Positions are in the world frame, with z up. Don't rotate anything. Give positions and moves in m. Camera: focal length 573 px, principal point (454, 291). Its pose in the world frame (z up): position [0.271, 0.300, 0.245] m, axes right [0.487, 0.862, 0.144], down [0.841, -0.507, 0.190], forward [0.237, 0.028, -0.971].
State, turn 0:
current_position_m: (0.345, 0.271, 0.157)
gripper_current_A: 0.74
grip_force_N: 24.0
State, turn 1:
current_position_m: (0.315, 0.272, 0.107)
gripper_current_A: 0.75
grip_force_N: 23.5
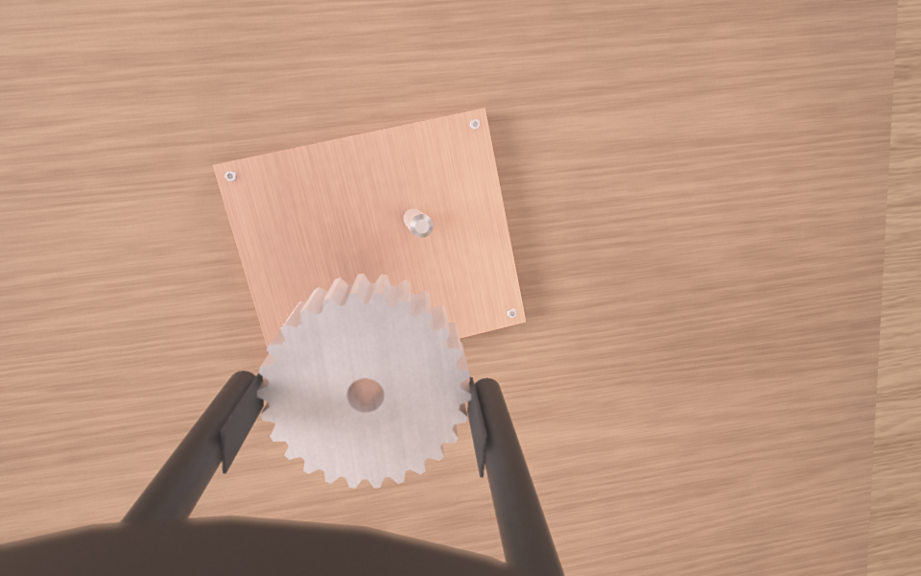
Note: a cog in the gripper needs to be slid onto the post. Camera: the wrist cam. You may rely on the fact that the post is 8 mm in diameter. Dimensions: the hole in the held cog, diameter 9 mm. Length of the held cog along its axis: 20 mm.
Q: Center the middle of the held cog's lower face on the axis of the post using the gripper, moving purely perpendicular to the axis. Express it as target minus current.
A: (-0.021, 0.033, 0.000)
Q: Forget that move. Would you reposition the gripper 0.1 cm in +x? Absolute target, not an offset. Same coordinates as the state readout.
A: (0.316, 0.272, 0.107)
